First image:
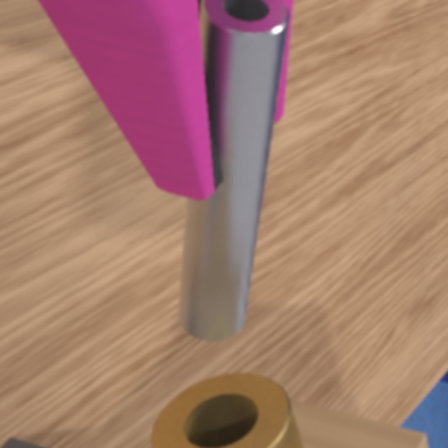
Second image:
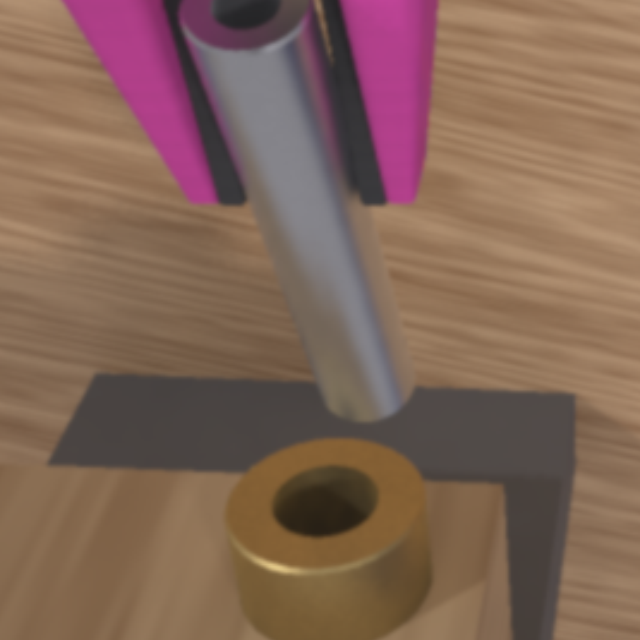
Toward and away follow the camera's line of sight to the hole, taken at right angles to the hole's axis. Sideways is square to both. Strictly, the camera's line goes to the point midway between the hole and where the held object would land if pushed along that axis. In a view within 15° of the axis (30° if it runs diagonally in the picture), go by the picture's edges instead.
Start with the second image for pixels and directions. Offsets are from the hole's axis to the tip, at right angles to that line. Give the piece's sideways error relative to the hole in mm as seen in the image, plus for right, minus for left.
+6 mm
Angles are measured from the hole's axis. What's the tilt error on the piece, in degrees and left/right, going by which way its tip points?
6° right
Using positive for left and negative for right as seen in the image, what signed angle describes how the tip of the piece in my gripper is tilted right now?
-6°
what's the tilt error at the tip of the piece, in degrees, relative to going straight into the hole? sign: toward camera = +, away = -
-20°
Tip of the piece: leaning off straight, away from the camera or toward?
Away
